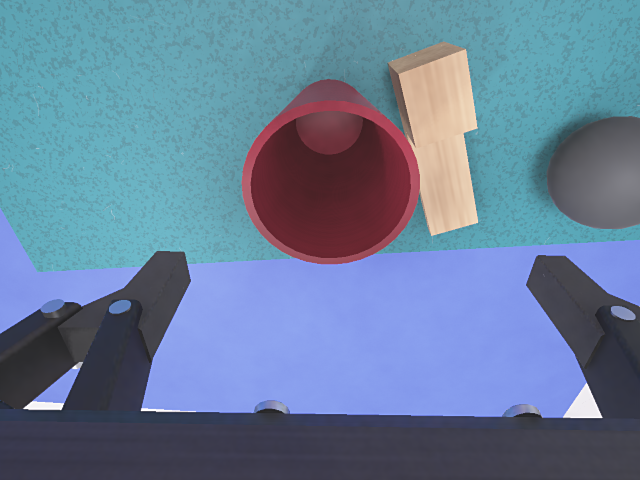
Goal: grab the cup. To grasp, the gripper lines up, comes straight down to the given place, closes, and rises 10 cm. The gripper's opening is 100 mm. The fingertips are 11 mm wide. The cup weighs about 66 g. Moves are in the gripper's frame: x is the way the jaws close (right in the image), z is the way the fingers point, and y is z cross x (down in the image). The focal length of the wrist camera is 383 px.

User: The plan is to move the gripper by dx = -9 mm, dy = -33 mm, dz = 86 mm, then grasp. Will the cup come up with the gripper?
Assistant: No

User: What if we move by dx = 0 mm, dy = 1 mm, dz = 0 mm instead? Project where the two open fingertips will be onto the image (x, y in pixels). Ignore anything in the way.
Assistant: [188, 270] and [529, 273]

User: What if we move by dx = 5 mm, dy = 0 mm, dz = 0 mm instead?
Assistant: [206, 267] and [549, 271]

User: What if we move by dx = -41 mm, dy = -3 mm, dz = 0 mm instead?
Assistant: [46, 257] and [390, 261]
